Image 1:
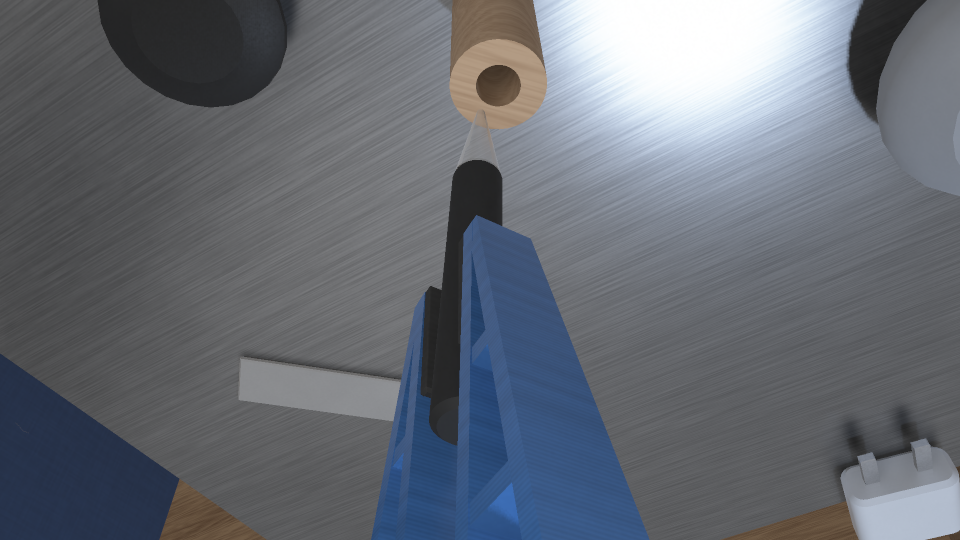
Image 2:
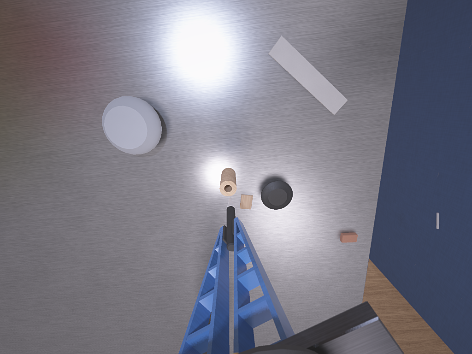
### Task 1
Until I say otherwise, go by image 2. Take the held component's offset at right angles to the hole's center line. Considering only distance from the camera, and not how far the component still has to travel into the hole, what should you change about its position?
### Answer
Move it closer to the camera
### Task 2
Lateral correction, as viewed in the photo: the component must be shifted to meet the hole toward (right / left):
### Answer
Left
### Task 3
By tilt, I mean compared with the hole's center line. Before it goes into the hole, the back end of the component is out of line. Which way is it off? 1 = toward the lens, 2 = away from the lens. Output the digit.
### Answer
2
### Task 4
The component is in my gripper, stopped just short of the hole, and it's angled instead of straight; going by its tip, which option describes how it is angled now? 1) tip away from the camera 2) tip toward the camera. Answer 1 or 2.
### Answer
2
